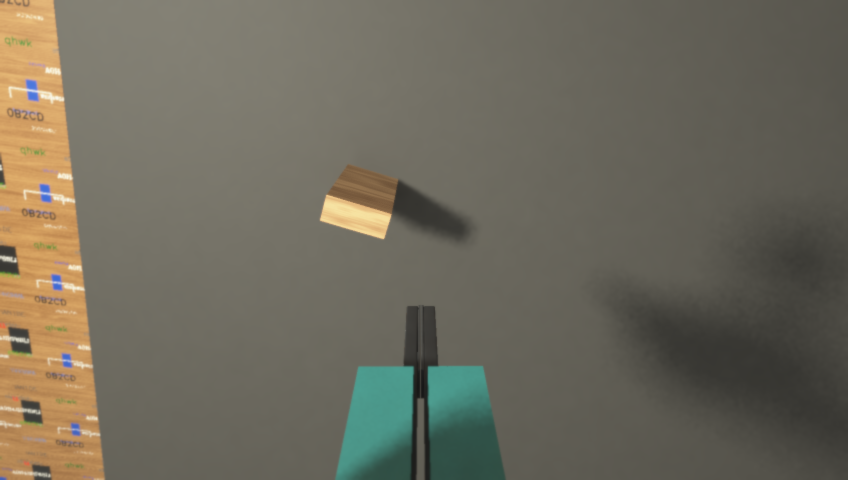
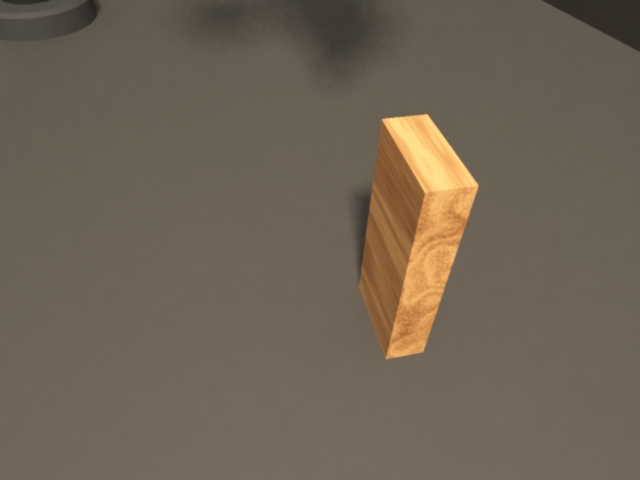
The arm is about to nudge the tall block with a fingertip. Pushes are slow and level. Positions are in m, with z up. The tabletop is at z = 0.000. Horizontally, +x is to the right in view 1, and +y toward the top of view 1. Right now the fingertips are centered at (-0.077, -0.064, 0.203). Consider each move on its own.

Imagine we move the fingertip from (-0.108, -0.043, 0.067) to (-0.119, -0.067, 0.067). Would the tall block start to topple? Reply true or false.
true

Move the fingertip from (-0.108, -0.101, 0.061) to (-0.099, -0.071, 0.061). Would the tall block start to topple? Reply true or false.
true
